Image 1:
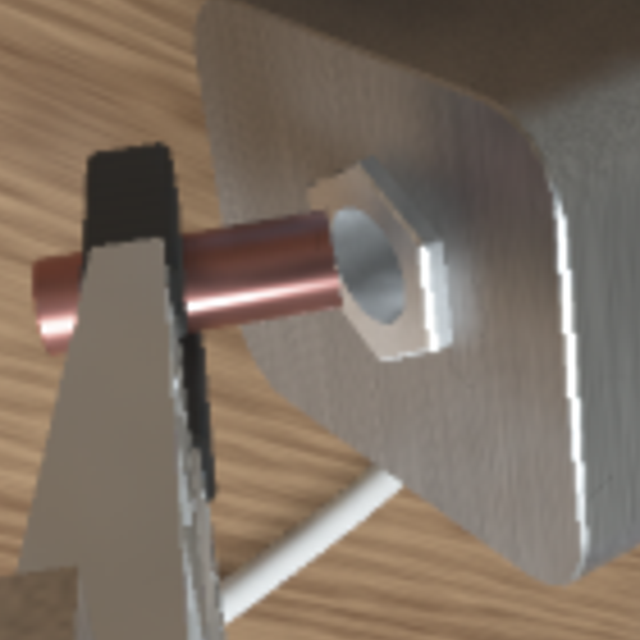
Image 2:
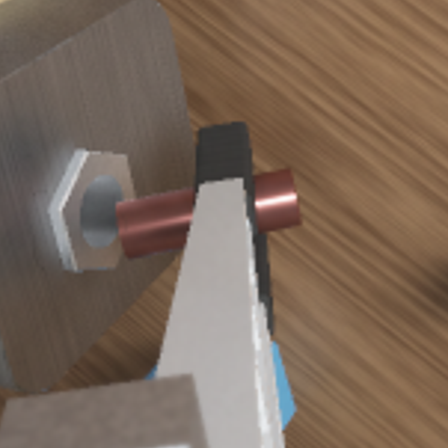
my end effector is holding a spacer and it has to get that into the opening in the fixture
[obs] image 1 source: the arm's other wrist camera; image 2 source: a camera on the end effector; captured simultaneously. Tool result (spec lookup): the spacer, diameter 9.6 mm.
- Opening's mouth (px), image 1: (367, 265)
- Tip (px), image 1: (335, 258)
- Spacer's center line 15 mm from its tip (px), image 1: (180, 284)
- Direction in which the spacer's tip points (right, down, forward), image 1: [0.98, -0.17, -0.08]
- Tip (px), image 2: (123, 230)
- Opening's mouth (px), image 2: (102, 211)
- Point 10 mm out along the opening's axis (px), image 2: (154, 217)
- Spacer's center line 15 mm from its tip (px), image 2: (214, 212)
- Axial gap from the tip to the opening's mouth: 4 mm
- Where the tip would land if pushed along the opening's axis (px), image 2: (103, 228)
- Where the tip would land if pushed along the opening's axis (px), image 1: (369, 243)
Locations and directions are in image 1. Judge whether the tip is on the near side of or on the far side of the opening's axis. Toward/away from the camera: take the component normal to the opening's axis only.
Near side
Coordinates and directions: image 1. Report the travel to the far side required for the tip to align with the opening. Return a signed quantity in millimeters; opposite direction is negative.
2
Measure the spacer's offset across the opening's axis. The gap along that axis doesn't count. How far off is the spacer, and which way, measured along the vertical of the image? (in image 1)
2 mm toward the top
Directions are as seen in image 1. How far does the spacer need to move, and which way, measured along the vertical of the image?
2 mm toward the bottom
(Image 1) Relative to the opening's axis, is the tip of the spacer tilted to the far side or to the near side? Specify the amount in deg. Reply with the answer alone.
27 degrees to the near side
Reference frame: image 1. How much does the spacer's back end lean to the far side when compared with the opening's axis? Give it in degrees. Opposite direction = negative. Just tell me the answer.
27
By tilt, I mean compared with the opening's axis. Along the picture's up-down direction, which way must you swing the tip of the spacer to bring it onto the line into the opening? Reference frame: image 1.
Upward
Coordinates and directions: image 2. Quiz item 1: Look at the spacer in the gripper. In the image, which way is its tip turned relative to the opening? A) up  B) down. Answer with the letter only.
B
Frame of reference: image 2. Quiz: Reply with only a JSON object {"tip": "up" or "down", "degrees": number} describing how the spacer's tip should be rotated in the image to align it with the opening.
{"tip": "up", "degrees": 18}
